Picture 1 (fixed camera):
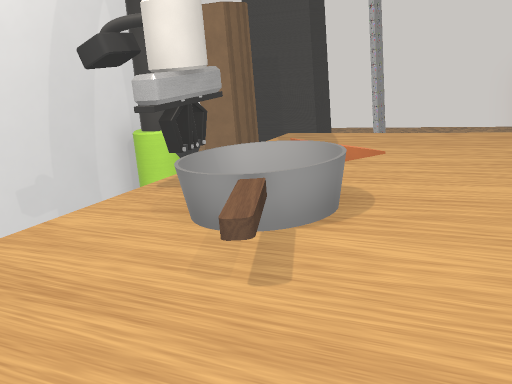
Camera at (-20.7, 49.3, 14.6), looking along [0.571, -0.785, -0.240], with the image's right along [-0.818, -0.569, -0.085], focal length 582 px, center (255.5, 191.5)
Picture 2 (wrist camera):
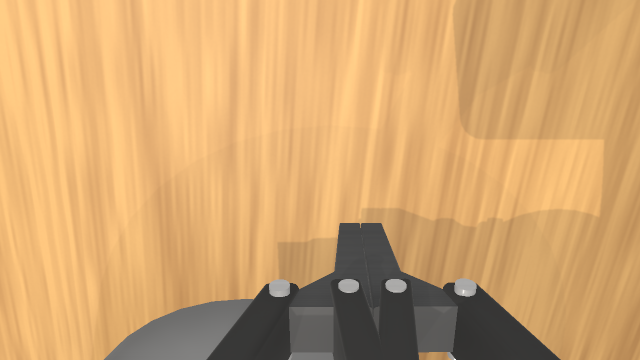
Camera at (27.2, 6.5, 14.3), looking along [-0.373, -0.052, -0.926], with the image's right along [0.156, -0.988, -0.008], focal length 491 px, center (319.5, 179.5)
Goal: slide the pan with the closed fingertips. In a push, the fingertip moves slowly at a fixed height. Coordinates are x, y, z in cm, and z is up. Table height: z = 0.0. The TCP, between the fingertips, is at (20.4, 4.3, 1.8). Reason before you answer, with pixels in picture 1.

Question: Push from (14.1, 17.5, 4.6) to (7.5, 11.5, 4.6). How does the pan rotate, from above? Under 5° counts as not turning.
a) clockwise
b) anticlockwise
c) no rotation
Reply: Center of mass: (262, 192)
Path: (138, 186) to (247, 174)
Looking along the push, its line passes 4.6 cm right of the center of mass.
Pushing on the right turns it counterclockwise.
Answer: b
